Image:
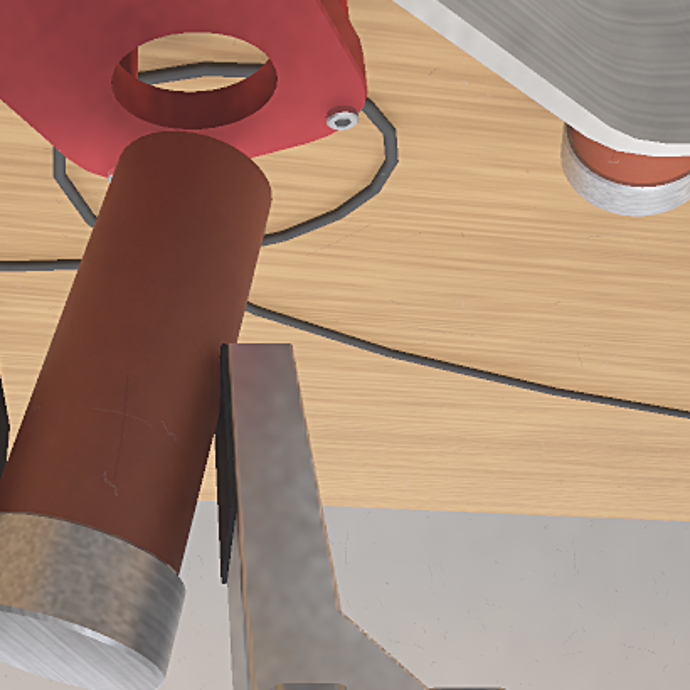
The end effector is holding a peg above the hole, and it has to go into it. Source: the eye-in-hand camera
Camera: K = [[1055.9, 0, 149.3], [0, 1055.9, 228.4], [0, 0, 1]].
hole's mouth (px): (194, 84)
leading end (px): (193, 186)
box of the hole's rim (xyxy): [112, 32, 277, 129]
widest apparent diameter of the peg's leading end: 159 px
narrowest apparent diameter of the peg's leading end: 98 px
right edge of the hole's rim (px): (277, 81)
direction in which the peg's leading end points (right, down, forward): [0.26, -0.78, 0.57]
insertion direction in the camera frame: [0.00, -0.89, 0.46]
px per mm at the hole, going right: 7.3
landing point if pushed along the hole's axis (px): (192, 121)
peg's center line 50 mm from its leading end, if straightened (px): (202, 552)

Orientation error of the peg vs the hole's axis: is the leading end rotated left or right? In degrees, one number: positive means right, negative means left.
+14

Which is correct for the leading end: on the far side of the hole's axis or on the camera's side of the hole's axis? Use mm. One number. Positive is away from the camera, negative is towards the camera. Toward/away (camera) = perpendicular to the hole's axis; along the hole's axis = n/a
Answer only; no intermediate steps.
+9.3

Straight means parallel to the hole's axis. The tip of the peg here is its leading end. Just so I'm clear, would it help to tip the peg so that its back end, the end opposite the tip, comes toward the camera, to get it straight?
No

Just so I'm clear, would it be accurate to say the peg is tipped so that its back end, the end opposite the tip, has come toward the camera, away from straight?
Yes
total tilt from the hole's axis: 17°
